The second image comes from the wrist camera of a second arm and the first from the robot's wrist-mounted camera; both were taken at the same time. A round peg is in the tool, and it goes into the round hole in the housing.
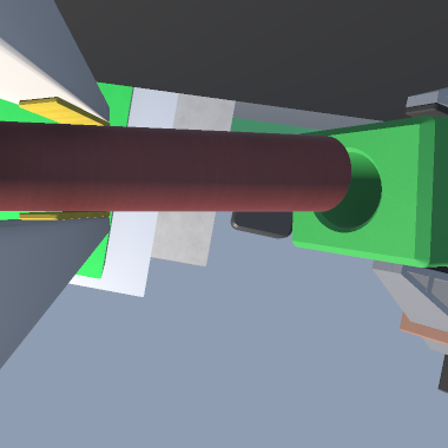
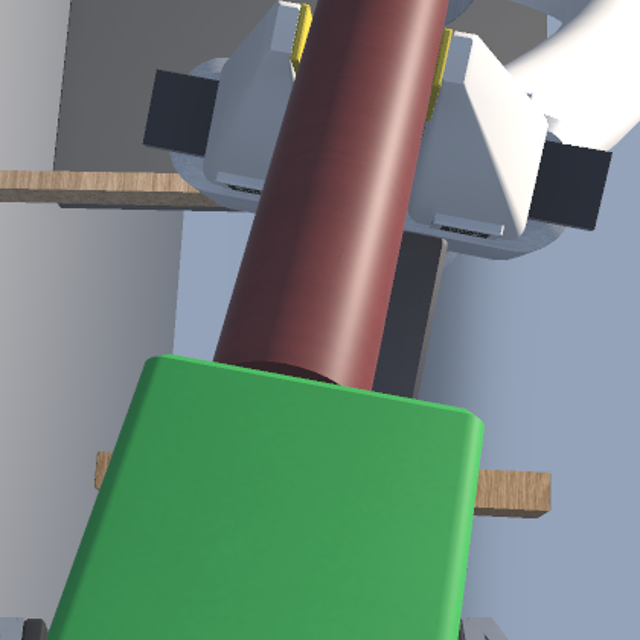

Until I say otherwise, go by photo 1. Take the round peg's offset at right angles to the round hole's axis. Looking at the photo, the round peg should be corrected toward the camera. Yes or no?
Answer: No

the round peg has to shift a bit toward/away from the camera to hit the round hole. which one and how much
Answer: away, 1.2 mm

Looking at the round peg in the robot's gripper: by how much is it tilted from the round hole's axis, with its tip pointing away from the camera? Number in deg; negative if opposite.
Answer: -4.5

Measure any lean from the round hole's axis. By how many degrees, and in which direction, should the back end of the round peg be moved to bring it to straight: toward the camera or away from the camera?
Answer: 4.5°, toward the camera

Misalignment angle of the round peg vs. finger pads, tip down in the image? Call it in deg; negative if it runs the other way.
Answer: +0.3

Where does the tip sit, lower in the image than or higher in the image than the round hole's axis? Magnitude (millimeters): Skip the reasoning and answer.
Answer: higher, 4.6 mm

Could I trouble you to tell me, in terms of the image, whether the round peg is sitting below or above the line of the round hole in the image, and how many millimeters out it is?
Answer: Above, 4.6 mm

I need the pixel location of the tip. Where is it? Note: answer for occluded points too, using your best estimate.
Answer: (320, 173)

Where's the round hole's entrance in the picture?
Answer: (342, 190)

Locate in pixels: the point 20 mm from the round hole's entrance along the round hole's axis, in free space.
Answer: (287, 189)

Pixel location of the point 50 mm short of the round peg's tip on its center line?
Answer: (158, 170)

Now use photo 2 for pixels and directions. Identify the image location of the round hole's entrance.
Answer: (304, 469)

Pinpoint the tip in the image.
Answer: (284, 407)

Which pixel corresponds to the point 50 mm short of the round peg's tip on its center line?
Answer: (349, 139)

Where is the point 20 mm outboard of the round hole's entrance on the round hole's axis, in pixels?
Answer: (332, 348)

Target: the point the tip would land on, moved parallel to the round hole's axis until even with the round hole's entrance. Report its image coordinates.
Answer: (268, 467)

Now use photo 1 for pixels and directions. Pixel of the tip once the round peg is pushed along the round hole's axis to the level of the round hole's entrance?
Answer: (346, 174)

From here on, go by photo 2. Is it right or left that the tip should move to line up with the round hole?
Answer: right

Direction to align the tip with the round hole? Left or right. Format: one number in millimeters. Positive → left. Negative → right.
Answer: -4.5
